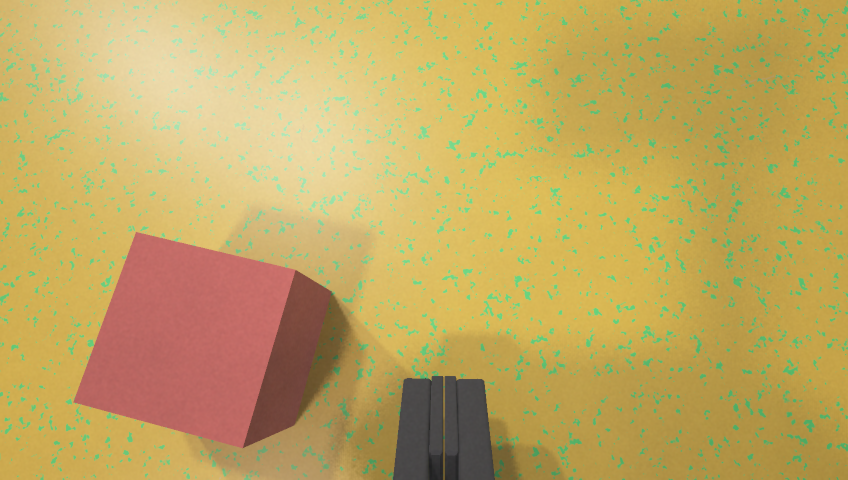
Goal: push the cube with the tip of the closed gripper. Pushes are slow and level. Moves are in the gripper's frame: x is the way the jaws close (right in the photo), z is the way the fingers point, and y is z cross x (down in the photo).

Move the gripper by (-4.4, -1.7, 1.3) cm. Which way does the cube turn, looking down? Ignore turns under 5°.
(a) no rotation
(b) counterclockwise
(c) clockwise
b

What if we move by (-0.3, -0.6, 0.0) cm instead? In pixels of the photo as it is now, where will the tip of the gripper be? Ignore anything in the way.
(429, 372)

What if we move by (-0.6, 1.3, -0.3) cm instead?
(413, 451)
